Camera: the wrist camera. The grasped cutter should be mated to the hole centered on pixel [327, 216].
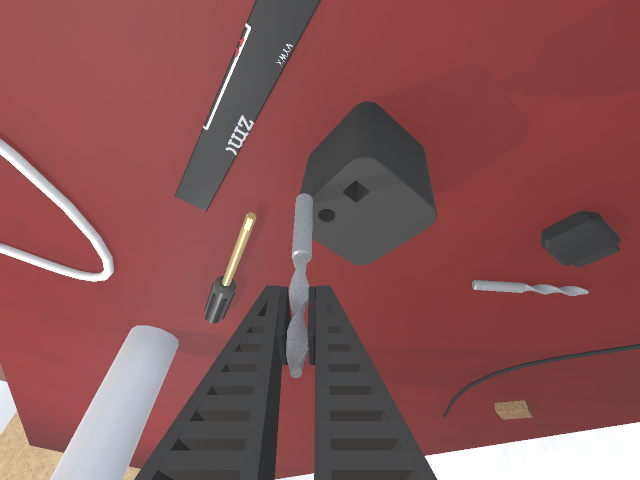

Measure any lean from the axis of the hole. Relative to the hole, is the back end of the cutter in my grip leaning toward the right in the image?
Yes
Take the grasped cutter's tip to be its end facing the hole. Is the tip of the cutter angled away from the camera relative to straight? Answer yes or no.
yes
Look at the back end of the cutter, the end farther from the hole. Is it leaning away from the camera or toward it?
Toward it
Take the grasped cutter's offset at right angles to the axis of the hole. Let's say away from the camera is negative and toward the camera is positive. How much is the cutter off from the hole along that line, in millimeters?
+7 mm
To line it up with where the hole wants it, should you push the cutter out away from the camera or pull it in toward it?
Push out
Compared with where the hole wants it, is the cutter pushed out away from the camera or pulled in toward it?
Pulled in
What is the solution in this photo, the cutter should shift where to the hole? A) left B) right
B
